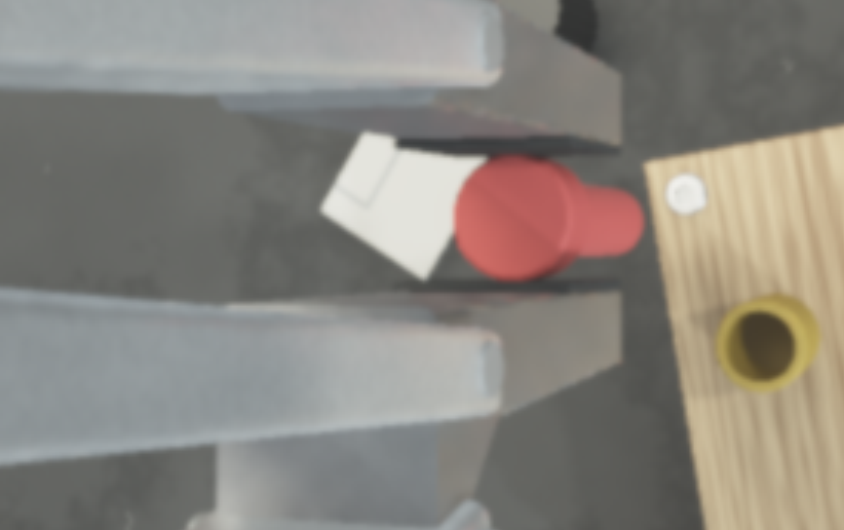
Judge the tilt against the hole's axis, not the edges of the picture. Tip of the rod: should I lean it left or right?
Left.
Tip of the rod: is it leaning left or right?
Right.
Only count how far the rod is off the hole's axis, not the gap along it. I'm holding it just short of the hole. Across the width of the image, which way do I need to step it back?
To the right.
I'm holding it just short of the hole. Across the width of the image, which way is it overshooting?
To the left.
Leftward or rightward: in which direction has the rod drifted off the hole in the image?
Leftward
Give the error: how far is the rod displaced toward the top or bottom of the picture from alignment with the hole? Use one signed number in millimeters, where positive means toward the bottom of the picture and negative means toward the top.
-16.5 mm
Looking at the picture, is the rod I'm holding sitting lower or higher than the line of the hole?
higher
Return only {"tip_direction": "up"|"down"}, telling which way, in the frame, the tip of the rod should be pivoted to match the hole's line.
{"tip_direction": "up"}
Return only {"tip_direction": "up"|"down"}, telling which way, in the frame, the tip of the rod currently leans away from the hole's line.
{"tip_direction": "down"}
